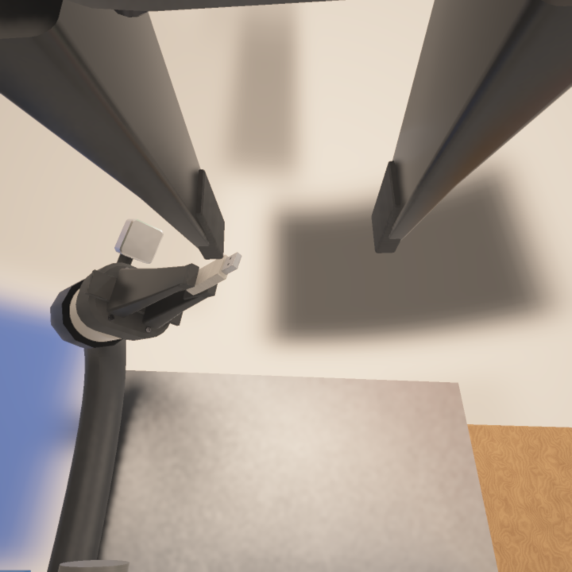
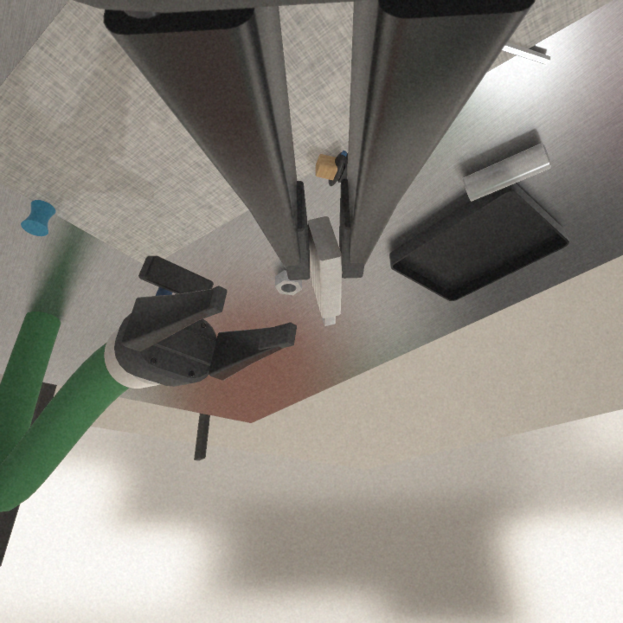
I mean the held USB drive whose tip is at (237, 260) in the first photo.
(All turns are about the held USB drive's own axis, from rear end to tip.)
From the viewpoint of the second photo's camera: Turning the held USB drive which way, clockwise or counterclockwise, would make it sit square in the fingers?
clockwise

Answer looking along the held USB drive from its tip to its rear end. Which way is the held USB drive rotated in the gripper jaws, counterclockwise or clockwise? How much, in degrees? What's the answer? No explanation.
clockwise, 13°

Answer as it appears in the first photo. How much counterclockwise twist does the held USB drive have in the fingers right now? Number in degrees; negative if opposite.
-13

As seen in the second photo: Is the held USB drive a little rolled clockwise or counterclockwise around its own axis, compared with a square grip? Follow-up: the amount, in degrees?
counterclockwise, 13°
